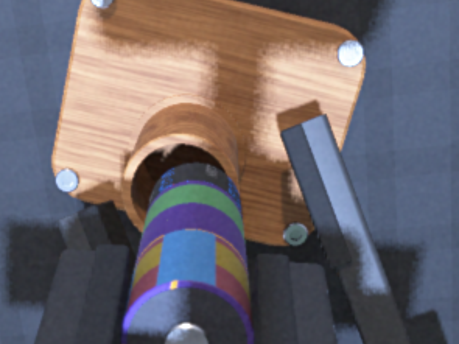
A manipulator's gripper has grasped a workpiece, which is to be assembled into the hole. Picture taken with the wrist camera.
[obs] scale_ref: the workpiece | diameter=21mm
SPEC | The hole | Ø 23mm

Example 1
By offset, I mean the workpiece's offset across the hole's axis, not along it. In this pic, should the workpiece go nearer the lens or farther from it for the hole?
Nearer
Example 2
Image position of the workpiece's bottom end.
(195, 207)
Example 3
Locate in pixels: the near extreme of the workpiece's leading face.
(201, 162)
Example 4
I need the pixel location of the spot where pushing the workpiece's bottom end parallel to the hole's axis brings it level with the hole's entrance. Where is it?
(195, 204)
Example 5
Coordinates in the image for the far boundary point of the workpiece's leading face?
(189, 249)
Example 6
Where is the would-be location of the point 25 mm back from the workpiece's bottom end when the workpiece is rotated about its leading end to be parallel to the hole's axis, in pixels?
(191, 244)
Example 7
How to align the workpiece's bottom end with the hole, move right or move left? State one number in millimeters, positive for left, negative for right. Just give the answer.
4
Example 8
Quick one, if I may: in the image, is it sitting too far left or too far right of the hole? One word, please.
right
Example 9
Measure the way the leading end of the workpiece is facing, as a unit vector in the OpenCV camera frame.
[0.07, -0.38, 0.92]
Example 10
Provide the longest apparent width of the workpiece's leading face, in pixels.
92
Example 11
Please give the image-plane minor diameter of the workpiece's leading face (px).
87
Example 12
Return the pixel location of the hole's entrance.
(180, 192)
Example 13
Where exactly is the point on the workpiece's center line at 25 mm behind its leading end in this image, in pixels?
(192, 244)
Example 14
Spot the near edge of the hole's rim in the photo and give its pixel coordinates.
(186, 143)
